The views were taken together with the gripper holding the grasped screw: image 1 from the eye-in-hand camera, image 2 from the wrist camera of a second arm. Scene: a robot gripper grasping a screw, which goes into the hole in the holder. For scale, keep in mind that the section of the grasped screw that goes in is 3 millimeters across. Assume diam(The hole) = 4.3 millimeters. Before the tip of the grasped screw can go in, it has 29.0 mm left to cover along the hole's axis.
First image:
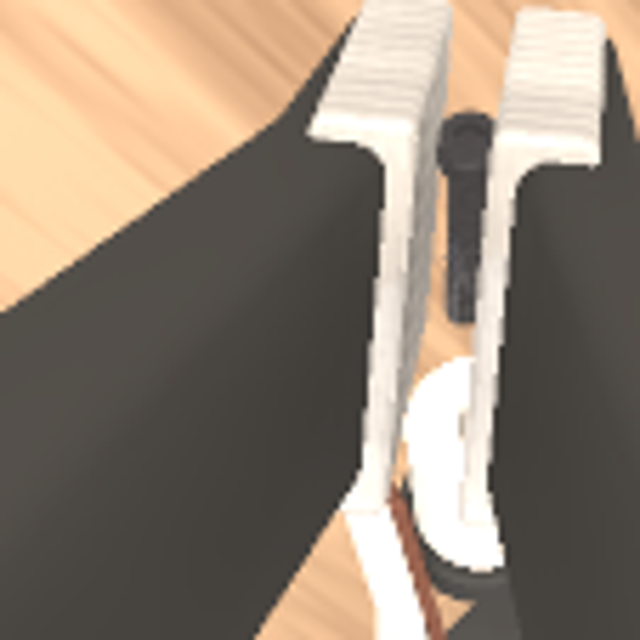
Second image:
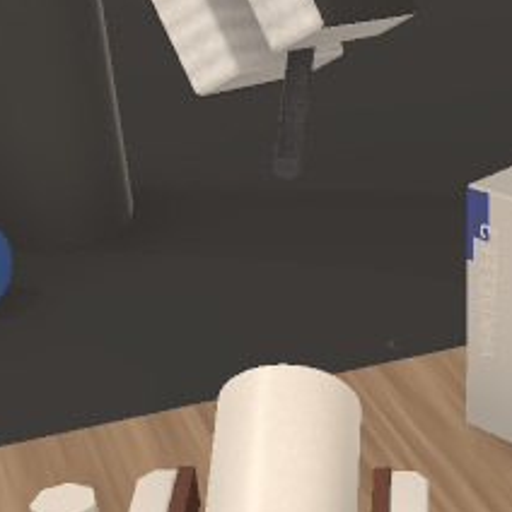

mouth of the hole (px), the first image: (479, 424)
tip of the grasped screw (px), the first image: (463, 310)
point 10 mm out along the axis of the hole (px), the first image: (476, 377)
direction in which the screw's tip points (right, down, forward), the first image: [-0.06, 0.62, 0.78]
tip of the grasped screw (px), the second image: (286, 169)
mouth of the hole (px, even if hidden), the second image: (289, 407)
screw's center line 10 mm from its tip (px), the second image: (294, 102)
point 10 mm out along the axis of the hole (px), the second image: (296, 324)
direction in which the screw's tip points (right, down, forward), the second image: [-0.03, 0.85, -0.53]
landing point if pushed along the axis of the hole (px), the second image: (266, 393)
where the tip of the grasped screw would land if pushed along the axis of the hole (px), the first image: (472, 455)
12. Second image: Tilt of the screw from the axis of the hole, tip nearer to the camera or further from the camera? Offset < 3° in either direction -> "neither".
neither
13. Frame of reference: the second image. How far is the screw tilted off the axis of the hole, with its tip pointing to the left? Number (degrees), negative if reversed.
2
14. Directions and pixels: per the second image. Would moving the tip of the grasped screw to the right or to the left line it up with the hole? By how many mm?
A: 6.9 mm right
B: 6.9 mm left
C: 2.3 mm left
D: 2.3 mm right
D
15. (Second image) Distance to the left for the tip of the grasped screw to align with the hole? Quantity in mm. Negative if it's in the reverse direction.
-2.3
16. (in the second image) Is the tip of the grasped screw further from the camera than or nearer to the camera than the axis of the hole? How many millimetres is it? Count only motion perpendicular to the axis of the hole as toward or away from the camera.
nearer, 2.0 mm
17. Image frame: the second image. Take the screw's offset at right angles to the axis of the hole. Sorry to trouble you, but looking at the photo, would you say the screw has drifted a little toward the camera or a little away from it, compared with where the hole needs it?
toward
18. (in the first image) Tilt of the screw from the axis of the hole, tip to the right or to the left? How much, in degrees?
left, 2°
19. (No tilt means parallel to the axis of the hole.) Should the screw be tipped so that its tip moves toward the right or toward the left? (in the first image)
Its tip should move toward the right.
